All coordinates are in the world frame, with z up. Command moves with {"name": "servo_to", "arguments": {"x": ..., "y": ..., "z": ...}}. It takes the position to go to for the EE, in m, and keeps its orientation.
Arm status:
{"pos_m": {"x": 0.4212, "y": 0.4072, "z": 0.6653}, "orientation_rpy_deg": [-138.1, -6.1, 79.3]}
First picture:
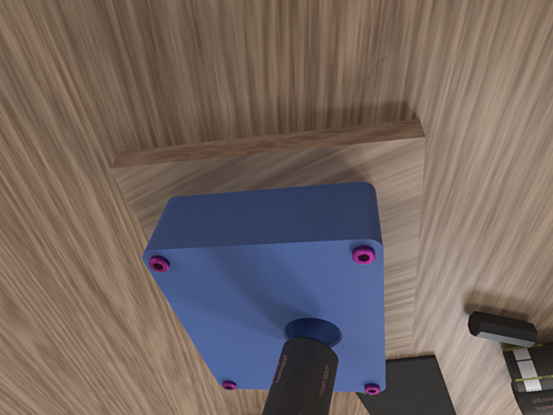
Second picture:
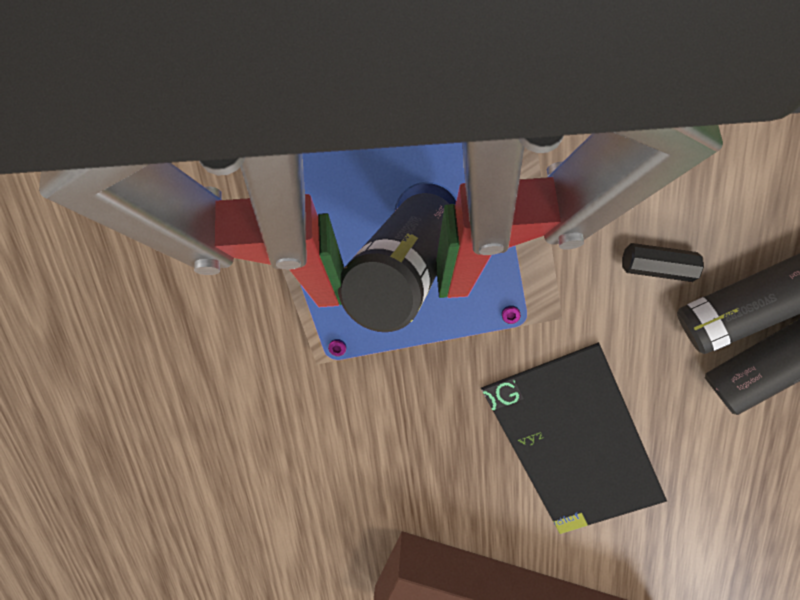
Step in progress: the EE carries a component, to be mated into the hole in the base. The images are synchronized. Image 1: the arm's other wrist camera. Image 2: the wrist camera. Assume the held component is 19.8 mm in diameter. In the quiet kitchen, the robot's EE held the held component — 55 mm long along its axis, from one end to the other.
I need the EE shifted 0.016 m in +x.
{"name": "servo_to", "arguments": {"x": 0.4372, "y": 0.4072, "z": 0.6653}}

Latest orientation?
[-138.1, -6.1, 79.3]
